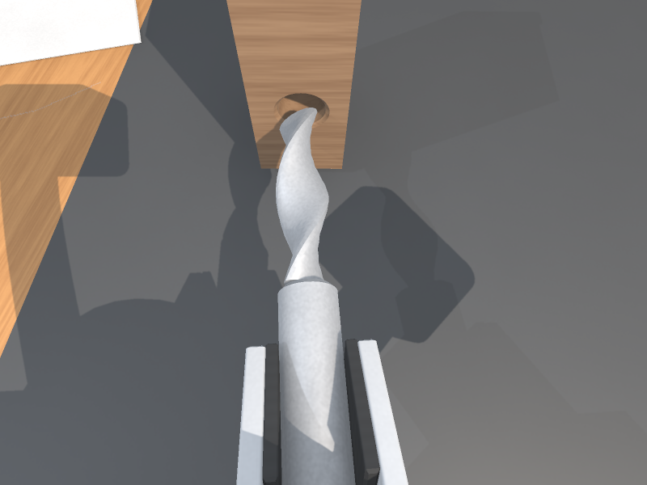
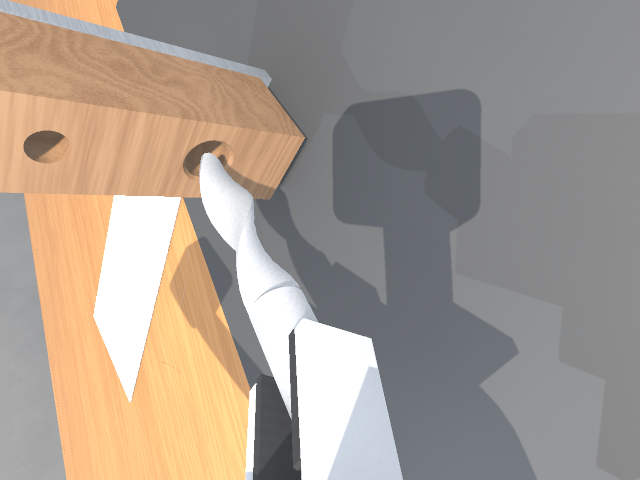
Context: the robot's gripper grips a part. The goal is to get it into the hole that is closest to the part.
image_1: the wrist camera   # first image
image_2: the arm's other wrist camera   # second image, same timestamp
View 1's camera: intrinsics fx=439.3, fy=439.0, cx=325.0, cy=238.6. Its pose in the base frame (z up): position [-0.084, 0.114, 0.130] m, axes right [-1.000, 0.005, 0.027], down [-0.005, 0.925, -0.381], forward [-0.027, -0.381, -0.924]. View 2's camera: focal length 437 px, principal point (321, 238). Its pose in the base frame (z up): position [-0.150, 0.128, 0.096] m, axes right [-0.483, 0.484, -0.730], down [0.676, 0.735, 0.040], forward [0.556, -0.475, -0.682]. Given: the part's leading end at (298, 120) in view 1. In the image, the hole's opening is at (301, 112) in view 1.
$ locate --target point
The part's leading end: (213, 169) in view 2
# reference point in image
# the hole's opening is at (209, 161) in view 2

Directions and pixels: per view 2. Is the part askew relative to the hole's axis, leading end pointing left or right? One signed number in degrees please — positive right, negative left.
3
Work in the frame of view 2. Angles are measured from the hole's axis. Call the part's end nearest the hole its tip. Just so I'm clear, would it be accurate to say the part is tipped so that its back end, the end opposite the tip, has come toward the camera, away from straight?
Yes
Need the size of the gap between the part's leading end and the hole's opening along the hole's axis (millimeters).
2.2 mm
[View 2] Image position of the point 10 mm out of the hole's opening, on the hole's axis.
(222, 185)
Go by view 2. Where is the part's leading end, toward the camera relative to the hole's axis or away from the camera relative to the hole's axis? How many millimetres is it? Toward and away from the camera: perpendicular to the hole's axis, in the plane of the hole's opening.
away, 1.2 mm
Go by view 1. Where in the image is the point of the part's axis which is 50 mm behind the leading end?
(307, 294)
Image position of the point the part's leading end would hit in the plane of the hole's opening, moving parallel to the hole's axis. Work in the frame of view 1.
(298, 114)
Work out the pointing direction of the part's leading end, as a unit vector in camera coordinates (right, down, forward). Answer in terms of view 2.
[-0.42, -0.69, 0.59]
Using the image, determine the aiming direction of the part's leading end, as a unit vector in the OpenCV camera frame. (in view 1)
[-0.07, -0.87, 0.48]
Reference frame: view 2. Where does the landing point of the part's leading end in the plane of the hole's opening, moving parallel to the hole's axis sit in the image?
(210, 164)
